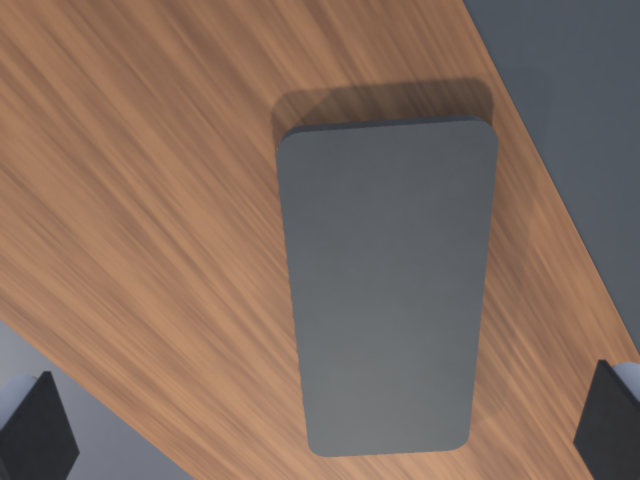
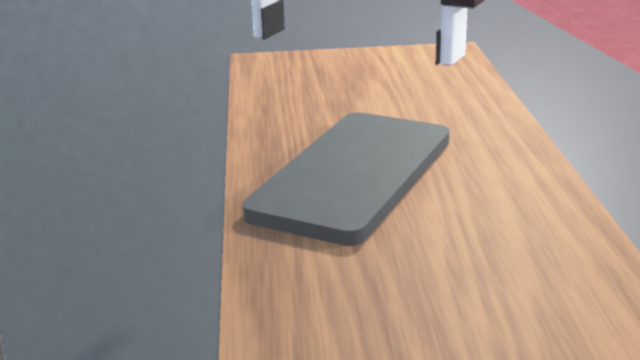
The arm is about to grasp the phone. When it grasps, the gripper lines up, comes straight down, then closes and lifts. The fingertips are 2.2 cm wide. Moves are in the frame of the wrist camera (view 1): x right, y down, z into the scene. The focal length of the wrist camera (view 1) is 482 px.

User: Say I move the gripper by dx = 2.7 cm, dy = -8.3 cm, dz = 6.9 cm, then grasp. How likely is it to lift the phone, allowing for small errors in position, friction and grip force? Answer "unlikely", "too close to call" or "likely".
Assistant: unlikely

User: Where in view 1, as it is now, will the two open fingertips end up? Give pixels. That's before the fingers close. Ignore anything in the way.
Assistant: (255, 92) and (553, 86)

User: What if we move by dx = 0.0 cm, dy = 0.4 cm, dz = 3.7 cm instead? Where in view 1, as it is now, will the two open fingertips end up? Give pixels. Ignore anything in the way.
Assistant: (139, 377) and (508, 369)

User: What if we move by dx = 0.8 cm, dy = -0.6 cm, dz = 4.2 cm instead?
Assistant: (173, 336) and (529, 328)

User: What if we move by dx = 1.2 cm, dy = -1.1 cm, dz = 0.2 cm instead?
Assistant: (132, 353) and (639, 342)

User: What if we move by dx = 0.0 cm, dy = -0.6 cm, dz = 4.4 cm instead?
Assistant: (148, 337) and (499, 330)
